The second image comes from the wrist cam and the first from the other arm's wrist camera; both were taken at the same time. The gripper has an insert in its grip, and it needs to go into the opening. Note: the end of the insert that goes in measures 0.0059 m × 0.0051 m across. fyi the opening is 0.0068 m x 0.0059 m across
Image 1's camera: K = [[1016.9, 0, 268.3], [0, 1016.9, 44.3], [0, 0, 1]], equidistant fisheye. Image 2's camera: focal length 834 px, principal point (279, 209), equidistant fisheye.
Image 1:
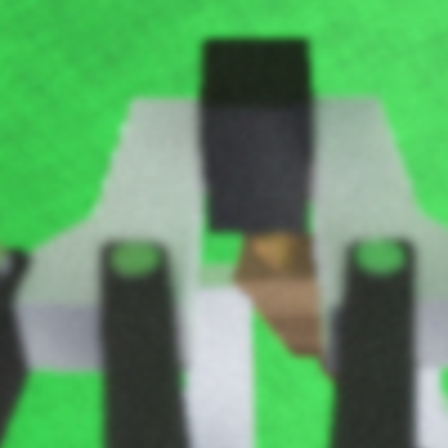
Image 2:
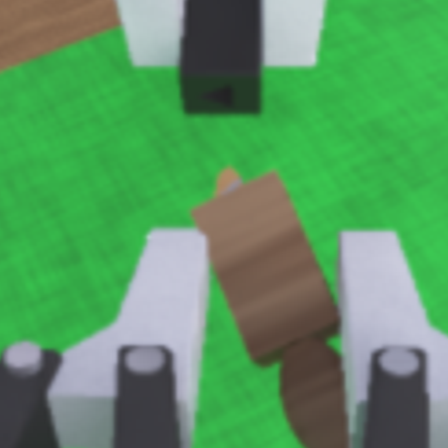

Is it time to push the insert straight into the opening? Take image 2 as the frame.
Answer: Not yet. Tilt the insert's rear end 22° to the left, pivoting on its tip. Twist it 14° clockwise, as seen from its rear end. Shift the insert 1.6 mm to the left and 3.0 mm toward the viewer. Then slide it straight in.
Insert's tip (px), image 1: (267, 237)
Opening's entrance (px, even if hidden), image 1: (257, 200)
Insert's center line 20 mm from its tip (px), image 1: (313, 305)
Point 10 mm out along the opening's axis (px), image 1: (257, 245)
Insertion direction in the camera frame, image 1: [0.00, -0.75, -0.67]
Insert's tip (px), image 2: (227, 170)
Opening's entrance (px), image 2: (220, 96)
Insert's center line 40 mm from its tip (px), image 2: (324, 401)
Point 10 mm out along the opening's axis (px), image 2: (218, 148)
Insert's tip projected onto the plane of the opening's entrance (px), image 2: (230, 107)
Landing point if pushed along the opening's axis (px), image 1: (267, 182)
